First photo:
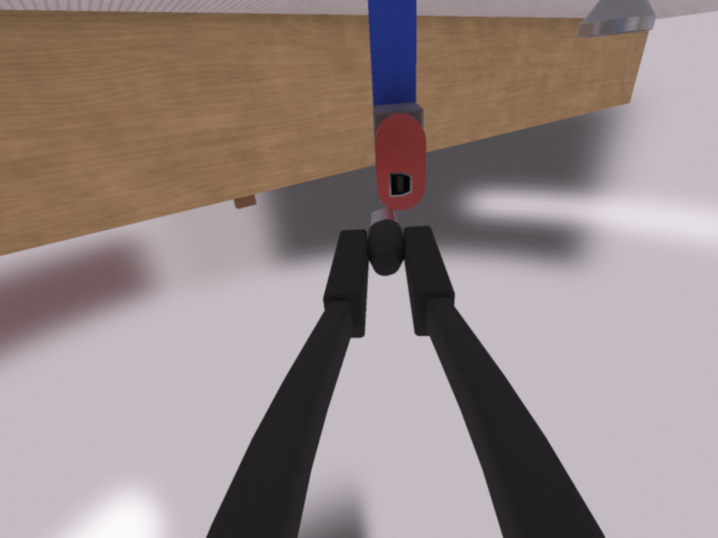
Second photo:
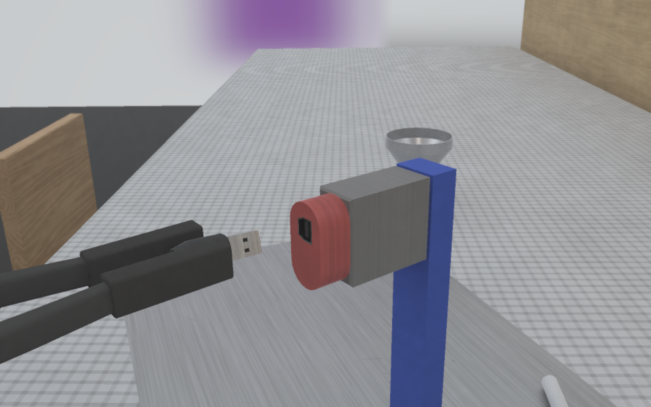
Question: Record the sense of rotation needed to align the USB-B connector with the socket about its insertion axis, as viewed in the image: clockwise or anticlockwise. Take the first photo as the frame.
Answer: clockwise
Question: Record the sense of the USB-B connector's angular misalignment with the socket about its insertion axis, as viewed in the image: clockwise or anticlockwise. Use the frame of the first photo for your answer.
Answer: anticlockwise
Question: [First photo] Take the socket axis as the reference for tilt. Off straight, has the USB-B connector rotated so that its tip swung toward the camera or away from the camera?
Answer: Toward the camera
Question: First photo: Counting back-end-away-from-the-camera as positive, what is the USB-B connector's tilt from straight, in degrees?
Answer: 4 degrees
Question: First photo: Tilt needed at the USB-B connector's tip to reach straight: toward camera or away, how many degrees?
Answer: Away, 4°
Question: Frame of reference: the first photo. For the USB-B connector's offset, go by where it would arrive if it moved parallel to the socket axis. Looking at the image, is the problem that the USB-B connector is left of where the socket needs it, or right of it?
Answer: It's left of it.
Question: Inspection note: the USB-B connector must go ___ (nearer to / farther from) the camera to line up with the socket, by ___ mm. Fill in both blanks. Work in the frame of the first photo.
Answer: Nearer to, 4.1 mm
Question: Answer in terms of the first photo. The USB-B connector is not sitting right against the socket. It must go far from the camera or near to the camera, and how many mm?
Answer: Near to the camera, by 4.1 mm.
